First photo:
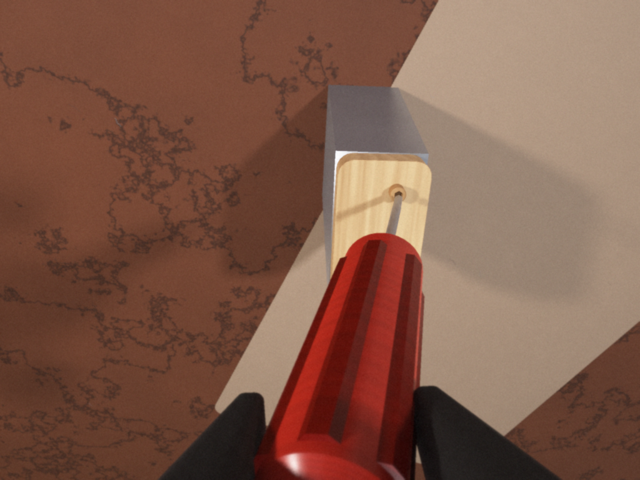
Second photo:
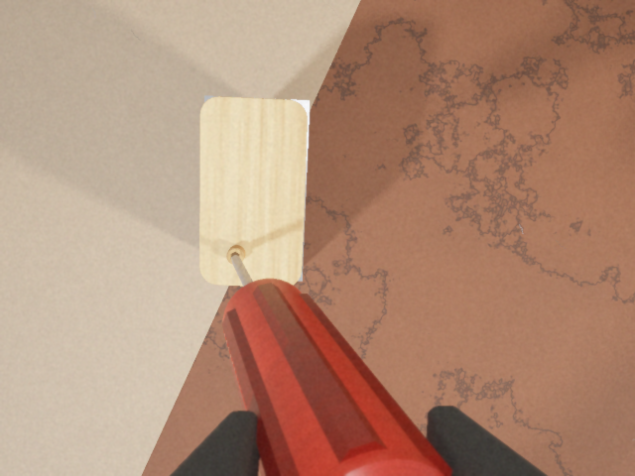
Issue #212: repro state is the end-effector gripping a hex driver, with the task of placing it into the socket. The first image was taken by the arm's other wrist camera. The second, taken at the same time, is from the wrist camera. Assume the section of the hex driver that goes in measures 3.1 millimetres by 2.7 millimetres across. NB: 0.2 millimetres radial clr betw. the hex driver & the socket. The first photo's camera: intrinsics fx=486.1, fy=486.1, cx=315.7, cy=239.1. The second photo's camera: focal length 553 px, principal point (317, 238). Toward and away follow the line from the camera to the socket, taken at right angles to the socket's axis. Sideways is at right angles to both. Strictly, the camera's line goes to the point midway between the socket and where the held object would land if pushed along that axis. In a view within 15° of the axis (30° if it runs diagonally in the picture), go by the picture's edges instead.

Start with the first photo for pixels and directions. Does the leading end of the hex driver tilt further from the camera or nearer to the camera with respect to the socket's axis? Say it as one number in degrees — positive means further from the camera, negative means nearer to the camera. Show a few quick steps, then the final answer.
Leading end at (398, 198)
50 mm back along its center line: (385, 256)
If it were straight, that would be at (431, 261)
The difference has a component of 22.2 px nearer to the camera
At about 3.22 px/mm, that's 22.2 / 3.22 = 6.9 mm
Its back end leans asin(6.9 / 50) = 8° that way, so its leading end points further from the camera
Answer: 8
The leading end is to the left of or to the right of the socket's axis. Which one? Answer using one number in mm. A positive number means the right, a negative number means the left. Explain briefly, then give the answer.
Leading end at (398, 198), socket at (398, 195)
Gap along the axis ≈ 3.4 mm
Pushed straight in, it lands at (397, 195)
Its miss has a component of 1.2 px to the left
Scale that way ≈ 2.74 px/mm
Offset = 1.2 / 2.74 = 0.4 mm
Answer: -0.4
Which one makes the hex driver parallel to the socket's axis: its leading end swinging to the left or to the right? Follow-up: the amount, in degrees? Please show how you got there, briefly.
Leading end at (398, 198)
50 mm back along its center line: (385, 256)
If it were straight, that would be at (431, 261)
The difference has a component of 38.5 px to the left
At about 3.71 px/mm, that's 38.5 / 3.71 = 10.4 mm
Its back end leans asin(10.4 / 50) = 12° that way, so its leading end points to the right
Answer: 12° left
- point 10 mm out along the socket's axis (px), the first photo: (403, 204)
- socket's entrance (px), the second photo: (235, 256)
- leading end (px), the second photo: (235, 258)
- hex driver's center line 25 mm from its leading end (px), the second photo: (246, 280)
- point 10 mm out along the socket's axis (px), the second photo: (231, 263)
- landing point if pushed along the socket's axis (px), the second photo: (236, 256)
